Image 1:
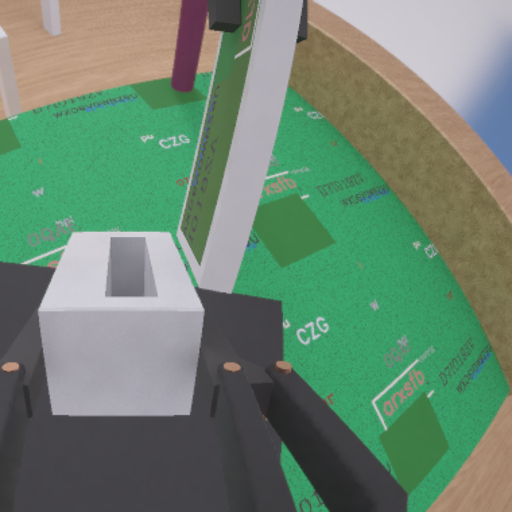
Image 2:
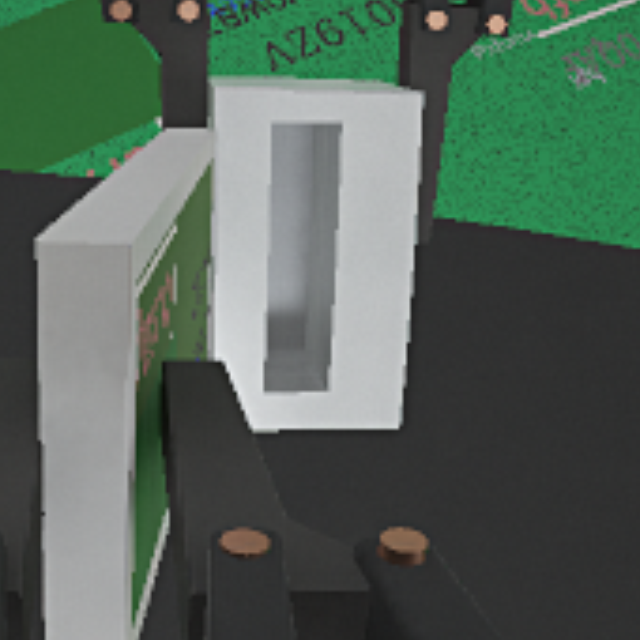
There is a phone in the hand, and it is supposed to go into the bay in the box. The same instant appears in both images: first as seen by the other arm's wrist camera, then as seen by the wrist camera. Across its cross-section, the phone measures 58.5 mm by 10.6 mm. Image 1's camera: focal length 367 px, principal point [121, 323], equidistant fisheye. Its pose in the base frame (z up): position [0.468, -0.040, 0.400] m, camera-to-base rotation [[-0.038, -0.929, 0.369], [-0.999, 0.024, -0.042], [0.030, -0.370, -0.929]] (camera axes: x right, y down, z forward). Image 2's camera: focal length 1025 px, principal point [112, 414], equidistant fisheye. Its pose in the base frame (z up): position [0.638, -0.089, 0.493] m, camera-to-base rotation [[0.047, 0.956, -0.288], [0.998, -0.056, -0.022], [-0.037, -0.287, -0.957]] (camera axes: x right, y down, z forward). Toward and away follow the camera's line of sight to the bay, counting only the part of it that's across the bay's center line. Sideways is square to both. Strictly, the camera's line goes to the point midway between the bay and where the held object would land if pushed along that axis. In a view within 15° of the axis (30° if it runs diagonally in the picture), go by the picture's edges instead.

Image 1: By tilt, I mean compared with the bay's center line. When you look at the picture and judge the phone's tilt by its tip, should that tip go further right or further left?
The tip should go further right.
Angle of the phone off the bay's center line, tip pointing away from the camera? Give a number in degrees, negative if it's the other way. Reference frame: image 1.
-1
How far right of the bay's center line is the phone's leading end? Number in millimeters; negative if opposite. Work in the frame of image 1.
26.2
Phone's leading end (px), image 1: [198, 259]
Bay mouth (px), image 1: [129, 260]
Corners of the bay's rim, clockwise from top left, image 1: [110, 237], [145, 237], [158, 296], [104, 296]
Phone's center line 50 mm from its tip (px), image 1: [231, 129]
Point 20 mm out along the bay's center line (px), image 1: [129, 208]
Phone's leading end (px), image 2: [188, 257]
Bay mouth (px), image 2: [302, 261]
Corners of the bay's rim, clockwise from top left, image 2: [271, 121], [341, 123], [328, 392], [263, 392]
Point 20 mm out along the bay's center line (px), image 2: [319, 283]
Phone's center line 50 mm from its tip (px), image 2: [158, 321]
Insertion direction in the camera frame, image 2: [0.00, -0.37, 0.93]
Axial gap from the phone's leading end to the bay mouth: 1.2 mm
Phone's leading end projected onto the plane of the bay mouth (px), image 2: [187, 256]
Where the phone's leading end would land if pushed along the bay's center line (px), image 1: [198, 262]
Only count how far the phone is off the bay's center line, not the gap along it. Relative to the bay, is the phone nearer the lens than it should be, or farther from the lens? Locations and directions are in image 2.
Nearer
